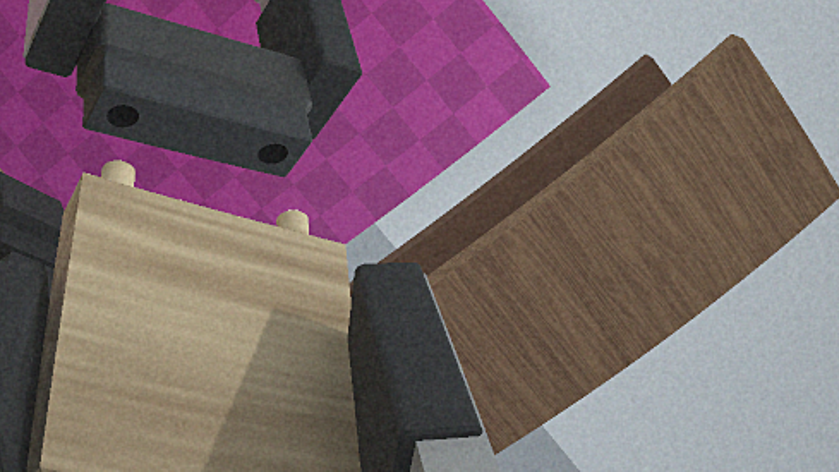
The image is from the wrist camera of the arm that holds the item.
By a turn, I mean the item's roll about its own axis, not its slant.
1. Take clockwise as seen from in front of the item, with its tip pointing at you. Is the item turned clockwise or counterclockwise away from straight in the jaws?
Counterclockwise
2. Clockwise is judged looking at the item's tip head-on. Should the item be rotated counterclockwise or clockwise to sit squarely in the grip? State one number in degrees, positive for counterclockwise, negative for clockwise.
-22
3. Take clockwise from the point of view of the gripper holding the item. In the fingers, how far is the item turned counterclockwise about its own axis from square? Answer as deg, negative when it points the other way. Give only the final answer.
-22
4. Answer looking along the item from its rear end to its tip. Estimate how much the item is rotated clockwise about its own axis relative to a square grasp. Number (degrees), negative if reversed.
22
